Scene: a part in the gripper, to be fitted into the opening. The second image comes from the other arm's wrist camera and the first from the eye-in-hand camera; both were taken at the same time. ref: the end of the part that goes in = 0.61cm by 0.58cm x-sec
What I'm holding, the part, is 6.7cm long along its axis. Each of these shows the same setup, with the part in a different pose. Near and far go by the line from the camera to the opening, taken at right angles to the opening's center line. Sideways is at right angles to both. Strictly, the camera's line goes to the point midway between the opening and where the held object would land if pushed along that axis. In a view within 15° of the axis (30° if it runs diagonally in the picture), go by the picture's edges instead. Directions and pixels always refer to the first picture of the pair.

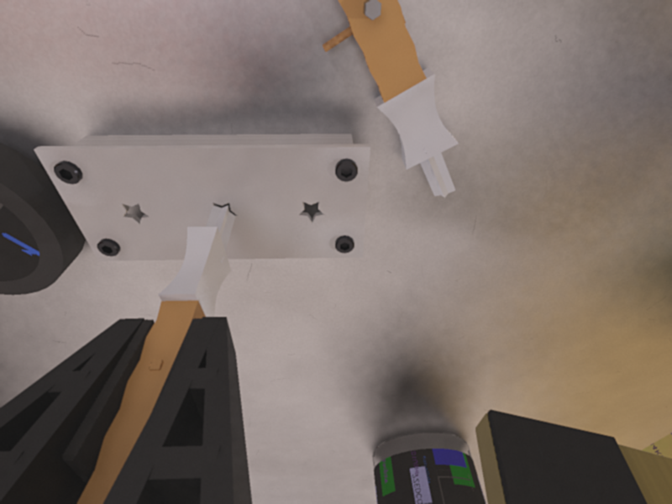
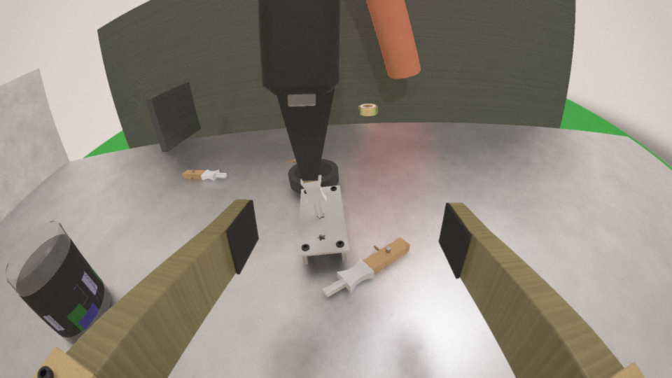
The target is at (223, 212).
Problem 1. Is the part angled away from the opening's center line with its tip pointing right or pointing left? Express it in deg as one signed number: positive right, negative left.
-2.9

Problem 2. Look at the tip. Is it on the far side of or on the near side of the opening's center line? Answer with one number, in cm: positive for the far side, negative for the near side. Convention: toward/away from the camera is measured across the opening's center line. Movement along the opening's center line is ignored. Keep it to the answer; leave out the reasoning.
-0.01
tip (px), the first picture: (223, 213)
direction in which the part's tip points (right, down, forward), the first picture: [-0.03, -0.71, 0.71]
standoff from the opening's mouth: 0.04 cm

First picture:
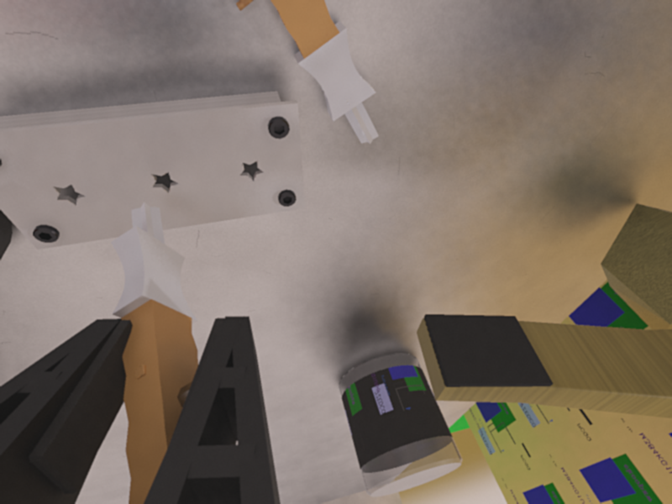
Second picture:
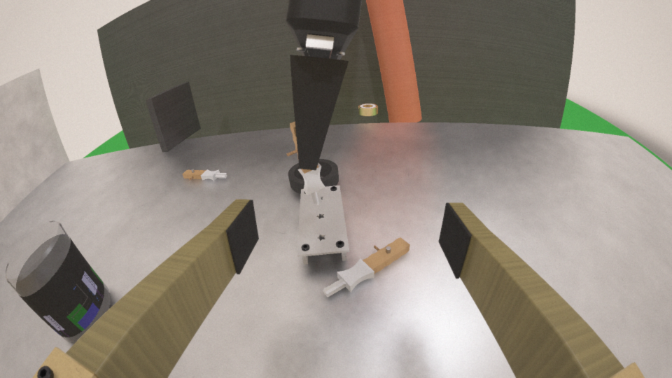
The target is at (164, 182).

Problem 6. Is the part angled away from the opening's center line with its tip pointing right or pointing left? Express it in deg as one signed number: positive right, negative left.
-9.6

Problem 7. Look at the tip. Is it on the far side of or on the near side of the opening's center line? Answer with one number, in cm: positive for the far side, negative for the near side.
0.26
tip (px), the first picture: (146, 211)
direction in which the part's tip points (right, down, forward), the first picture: [-0.40, -0.70, 0.59]
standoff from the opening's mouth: 1.03 cm

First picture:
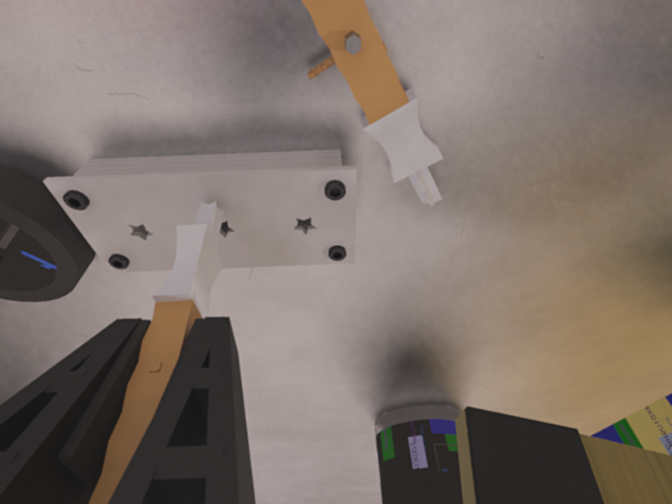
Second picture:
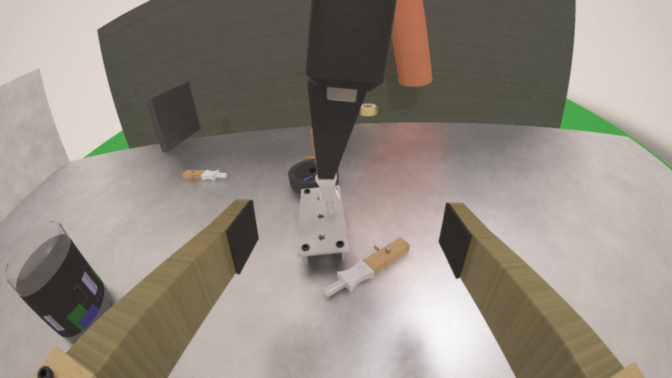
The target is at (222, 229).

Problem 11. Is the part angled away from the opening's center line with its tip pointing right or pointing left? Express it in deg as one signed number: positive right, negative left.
-3.9

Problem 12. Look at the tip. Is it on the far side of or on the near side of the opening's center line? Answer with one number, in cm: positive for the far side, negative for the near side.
-0.75
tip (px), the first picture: (211, 209)
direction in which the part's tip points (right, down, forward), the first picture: [-0.08, -0.73, 0.68]
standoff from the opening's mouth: 0.21 cm

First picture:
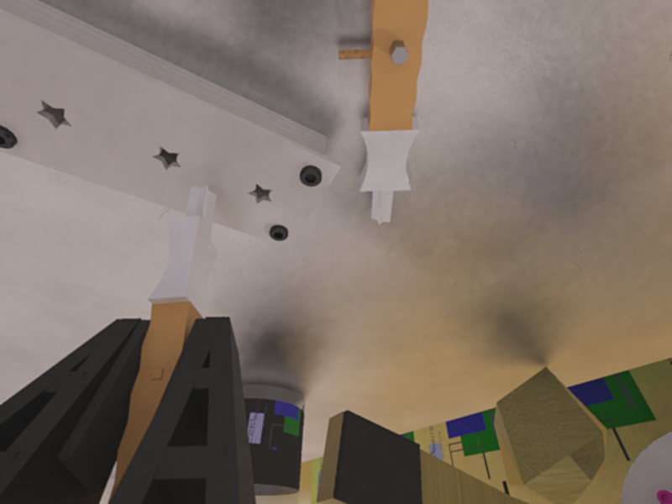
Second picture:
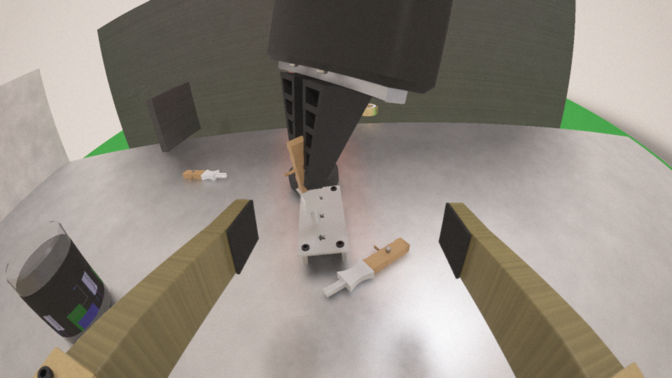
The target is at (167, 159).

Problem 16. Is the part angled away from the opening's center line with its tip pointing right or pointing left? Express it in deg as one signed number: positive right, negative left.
-8.8

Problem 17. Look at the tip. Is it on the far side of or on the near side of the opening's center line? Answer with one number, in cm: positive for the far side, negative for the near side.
0.10
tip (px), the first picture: (202, 192)
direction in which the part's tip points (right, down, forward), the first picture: [-0.09, -0.82, 0.56]
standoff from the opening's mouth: 0.39 cm
